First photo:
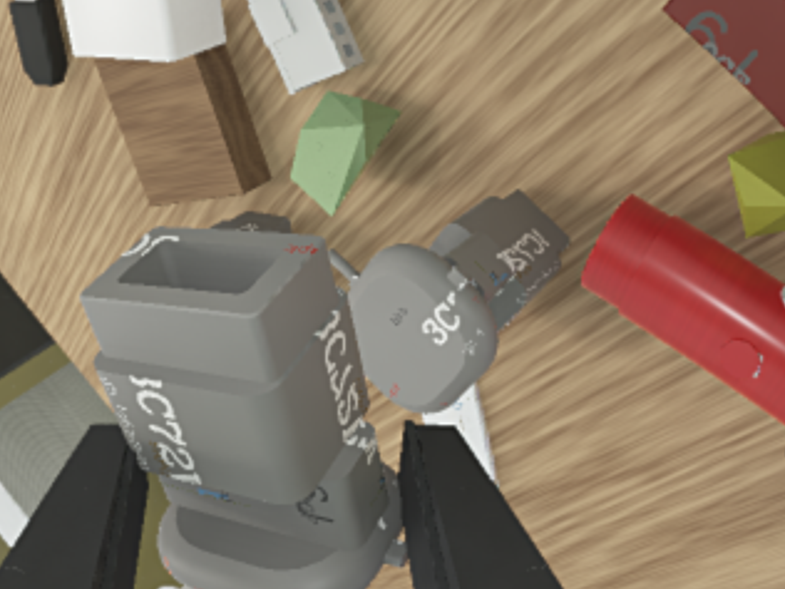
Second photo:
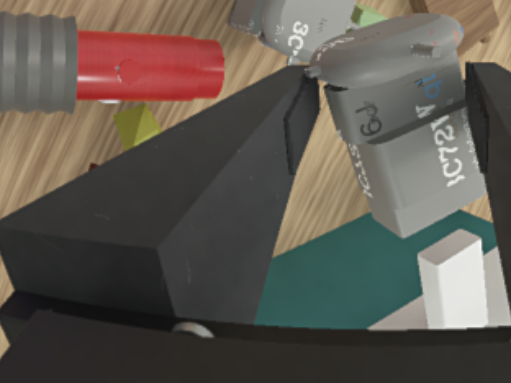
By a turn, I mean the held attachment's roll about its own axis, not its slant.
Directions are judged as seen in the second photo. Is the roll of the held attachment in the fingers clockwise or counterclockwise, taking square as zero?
Counterclockwise
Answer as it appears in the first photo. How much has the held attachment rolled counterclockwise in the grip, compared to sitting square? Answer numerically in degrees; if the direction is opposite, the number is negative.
-30
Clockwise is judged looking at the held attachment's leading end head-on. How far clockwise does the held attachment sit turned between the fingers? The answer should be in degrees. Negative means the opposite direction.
30
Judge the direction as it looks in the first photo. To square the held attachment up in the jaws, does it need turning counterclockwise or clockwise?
Counterclockwise
